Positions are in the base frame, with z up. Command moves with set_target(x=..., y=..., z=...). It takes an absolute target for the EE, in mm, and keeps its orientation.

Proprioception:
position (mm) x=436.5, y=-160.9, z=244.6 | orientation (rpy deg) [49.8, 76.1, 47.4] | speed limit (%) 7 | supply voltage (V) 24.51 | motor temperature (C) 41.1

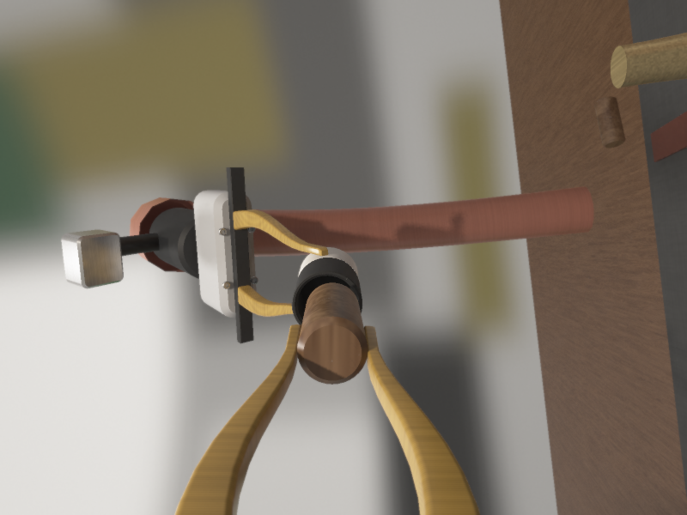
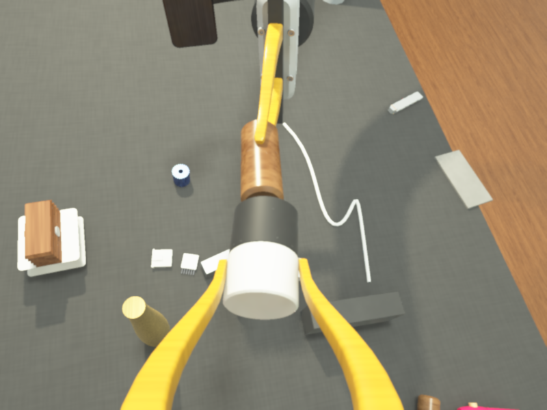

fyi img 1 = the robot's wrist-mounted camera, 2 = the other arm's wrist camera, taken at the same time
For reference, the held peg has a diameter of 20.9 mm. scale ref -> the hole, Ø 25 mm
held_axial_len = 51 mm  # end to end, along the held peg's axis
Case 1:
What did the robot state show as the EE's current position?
x=436.5, y=-160.9, z=244.6
